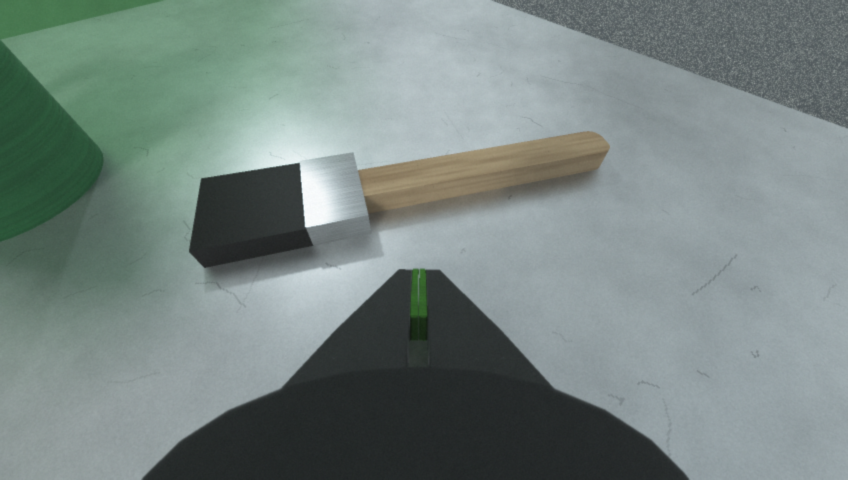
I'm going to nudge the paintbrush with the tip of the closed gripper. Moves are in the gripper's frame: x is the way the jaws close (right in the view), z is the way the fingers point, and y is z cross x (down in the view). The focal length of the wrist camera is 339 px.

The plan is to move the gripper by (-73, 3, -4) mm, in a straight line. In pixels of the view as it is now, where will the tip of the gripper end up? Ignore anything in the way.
(222, 289)

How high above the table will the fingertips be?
9 mm

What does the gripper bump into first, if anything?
Nothing

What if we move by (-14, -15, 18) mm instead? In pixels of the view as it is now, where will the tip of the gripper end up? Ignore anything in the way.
(386, 228)
